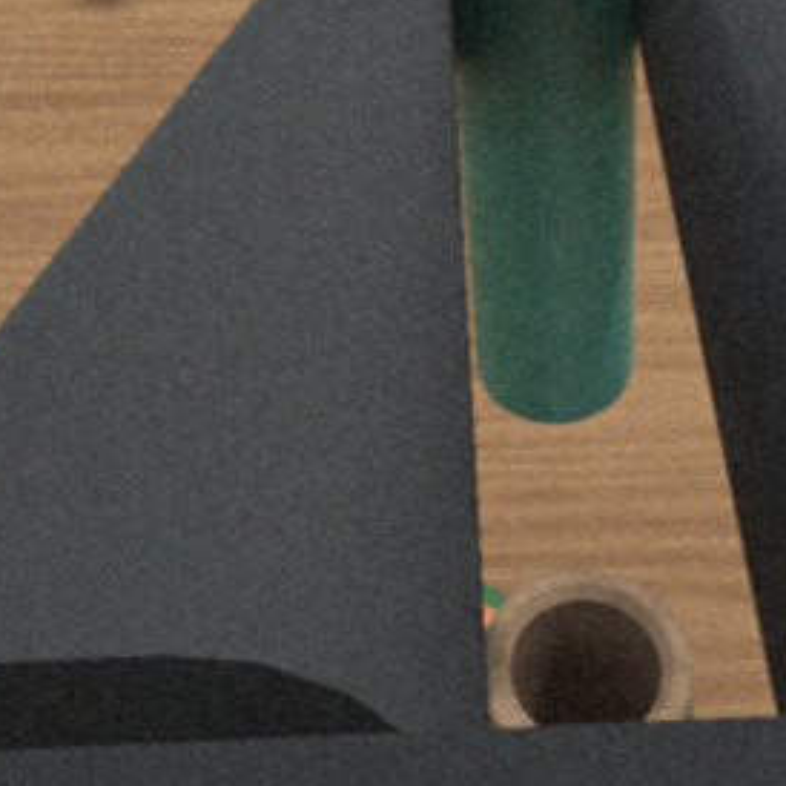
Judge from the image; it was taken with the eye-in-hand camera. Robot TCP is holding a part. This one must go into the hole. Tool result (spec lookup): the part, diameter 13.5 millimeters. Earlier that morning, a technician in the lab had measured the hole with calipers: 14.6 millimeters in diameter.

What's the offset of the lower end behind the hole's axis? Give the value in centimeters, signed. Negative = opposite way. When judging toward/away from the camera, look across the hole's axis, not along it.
+0.6
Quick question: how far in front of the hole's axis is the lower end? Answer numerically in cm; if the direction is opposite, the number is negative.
-0.6
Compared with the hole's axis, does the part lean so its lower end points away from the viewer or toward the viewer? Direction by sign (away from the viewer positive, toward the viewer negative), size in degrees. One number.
0.0
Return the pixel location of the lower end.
(553, 357)
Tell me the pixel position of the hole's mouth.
(585, 663)
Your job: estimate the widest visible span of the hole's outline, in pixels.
154 px
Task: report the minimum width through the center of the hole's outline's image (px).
142 px
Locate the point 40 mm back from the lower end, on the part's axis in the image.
(544, 21)
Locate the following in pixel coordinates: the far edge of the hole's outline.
(583, 593)
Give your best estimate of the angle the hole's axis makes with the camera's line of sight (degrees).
29.3°
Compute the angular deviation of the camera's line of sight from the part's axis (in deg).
36.9°
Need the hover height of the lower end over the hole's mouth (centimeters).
4.0 cm
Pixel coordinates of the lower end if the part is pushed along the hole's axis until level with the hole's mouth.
(561, 609)
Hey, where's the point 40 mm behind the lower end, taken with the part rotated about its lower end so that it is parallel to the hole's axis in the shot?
(544, 21)
